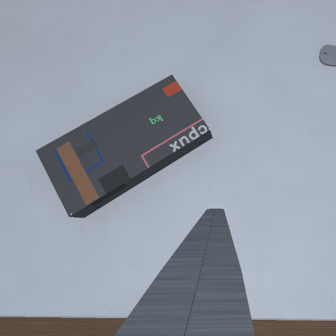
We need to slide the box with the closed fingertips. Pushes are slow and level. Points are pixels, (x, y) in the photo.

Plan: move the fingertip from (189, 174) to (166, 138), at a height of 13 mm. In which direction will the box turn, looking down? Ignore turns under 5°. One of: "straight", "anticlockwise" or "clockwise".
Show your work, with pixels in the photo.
In the photo, it goes mostly up.
The center of mass is at (129, 143).
The push's line passes right of the center of mass.
Pushing up, right of the center of mass, turns it counterclockwise.
Answer: anticlockwise
